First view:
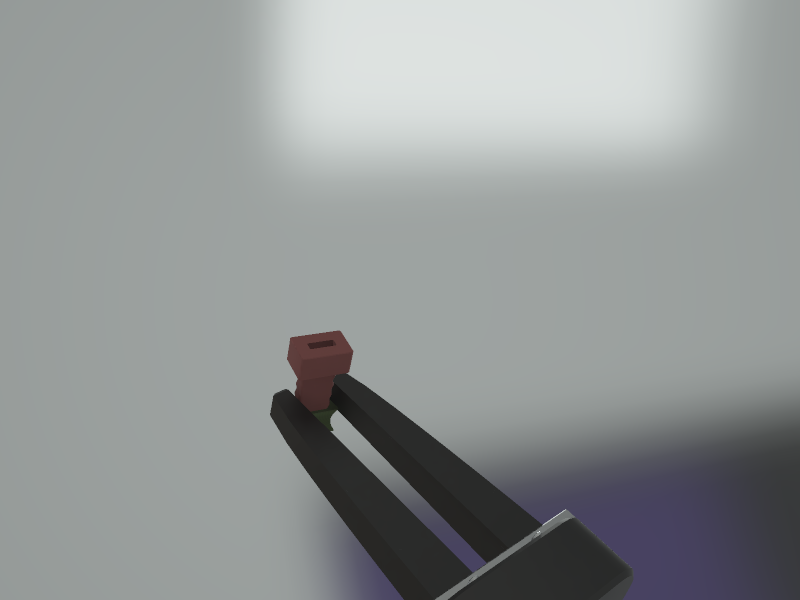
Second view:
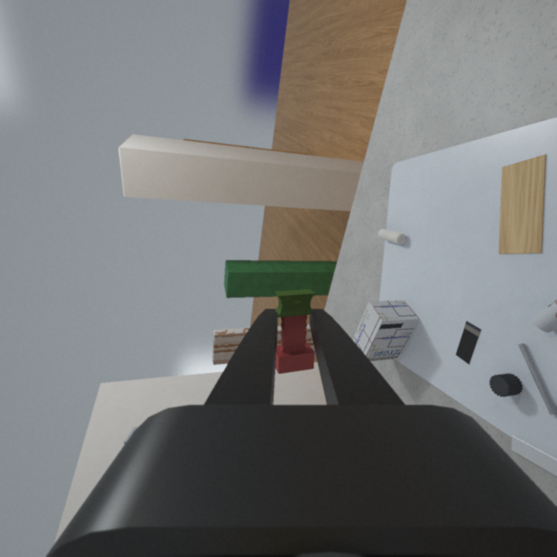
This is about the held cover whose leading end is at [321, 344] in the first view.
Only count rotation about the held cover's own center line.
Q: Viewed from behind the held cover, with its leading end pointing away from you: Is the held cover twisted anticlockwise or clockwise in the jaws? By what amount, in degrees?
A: 17° anticlockwise

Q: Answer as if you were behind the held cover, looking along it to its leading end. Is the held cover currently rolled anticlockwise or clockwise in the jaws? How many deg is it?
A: 17° anticlockwise

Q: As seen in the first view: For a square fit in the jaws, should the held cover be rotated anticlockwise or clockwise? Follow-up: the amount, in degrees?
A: 17° anticlockwise

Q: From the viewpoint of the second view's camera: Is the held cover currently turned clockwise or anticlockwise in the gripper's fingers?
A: Anticlockwise
